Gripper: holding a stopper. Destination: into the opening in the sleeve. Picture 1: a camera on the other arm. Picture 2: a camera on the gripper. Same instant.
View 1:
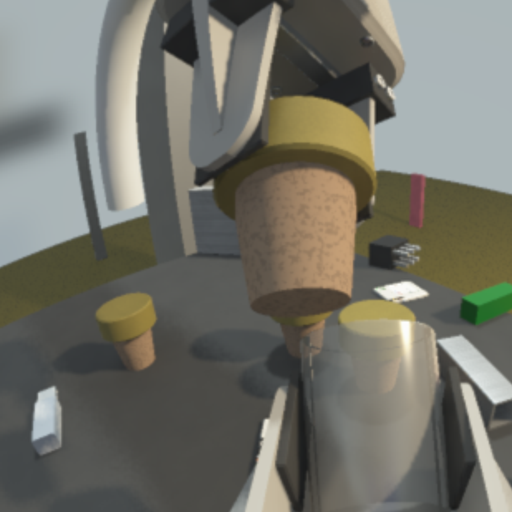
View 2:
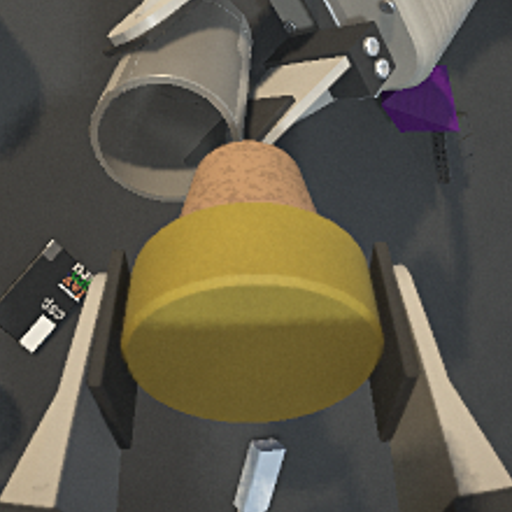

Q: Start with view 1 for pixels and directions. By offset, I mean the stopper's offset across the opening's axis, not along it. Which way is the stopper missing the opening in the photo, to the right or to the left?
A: It's missing it to the left.
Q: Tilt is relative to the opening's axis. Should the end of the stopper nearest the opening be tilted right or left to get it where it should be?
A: left
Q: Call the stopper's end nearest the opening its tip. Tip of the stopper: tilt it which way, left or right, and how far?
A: 2° to the left
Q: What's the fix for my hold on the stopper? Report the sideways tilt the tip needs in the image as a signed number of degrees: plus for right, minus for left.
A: -2°
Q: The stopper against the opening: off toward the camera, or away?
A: toward the camera
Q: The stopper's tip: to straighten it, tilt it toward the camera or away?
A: Toward, by 3°.
